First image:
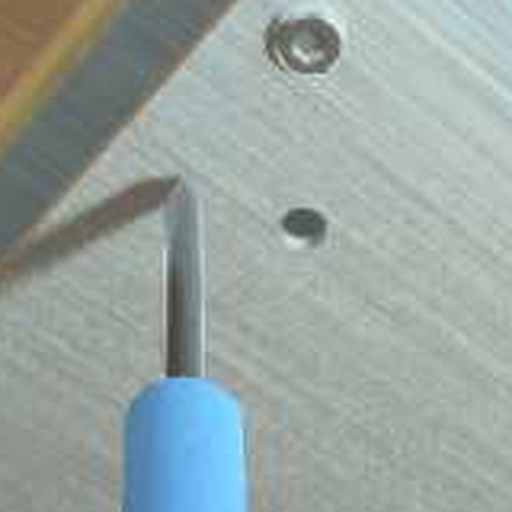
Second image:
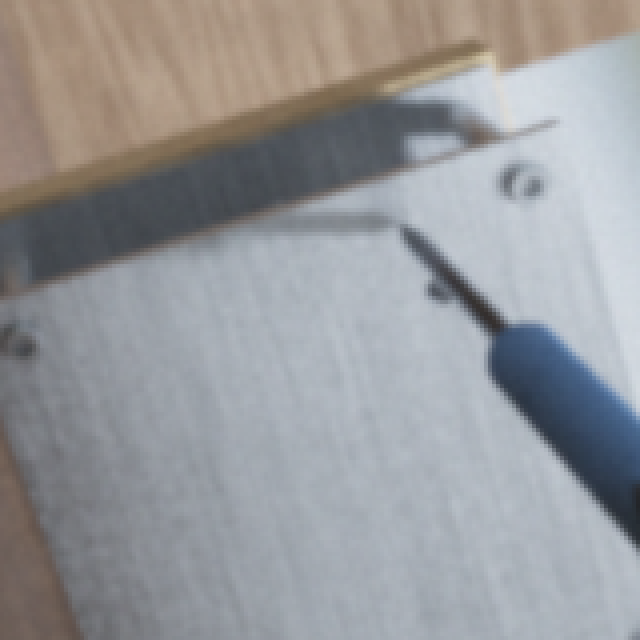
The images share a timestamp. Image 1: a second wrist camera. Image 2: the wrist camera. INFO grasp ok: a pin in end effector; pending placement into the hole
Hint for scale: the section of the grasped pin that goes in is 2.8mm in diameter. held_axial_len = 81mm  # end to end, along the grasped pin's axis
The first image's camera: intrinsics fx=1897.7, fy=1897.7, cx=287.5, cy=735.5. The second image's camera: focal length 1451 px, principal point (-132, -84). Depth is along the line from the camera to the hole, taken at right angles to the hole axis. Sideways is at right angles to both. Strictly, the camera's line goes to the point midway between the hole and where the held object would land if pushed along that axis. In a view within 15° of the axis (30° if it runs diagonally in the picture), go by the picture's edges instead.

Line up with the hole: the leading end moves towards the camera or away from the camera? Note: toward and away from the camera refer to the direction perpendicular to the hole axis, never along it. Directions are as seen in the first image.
Away
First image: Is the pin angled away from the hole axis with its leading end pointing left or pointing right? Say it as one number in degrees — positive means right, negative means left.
-2
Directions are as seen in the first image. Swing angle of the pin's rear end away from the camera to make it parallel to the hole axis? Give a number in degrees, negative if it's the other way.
2
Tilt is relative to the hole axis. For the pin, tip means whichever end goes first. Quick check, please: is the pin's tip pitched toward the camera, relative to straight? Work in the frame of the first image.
No
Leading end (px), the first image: (183, 178)
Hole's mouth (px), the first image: (302, 229)
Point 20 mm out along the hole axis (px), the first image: (305, 394)
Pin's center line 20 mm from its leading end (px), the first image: (183, 335)
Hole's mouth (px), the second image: (441, 291)
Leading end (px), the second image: (400, 224)
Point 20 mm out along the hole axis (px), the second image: (515, 385)
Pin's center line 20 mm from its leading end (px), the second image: (478, 308)
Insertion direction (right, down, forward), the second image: [0.01, -0.23, 0.97]
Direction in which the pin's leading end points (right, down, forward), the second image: [-0.03, -0.22, 0.98]
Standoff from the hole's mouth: 0.02 cm
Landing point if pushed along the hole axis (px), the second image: (399, 223)
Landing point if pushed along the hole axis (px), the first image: (183, 177)
